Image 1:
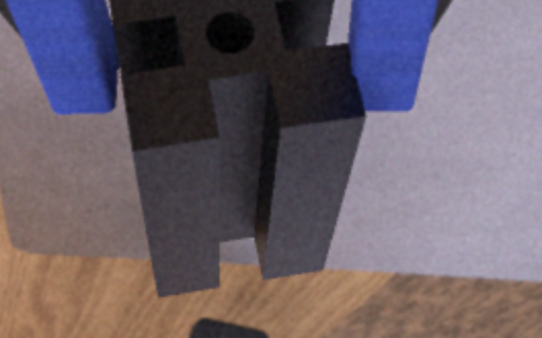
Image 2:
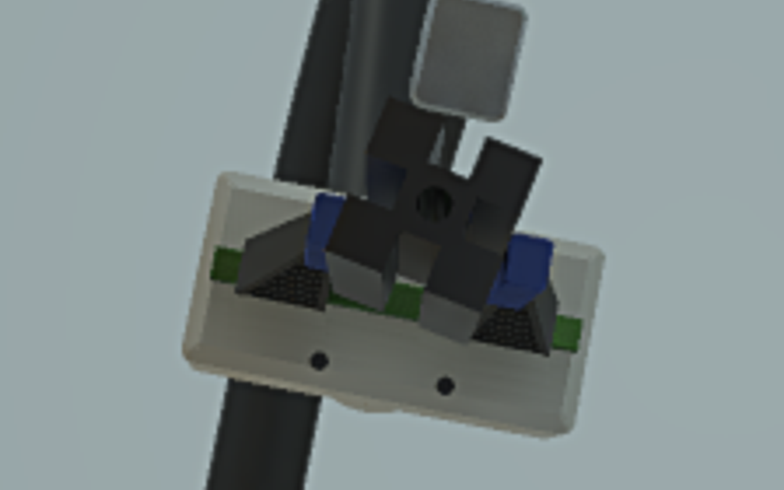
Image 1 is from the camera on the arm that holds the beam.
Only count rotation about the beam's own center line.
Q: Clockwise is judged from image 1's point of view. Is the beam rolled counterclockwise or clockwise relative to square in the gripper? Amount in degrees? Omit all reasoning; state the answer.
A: 11° counterclockwise
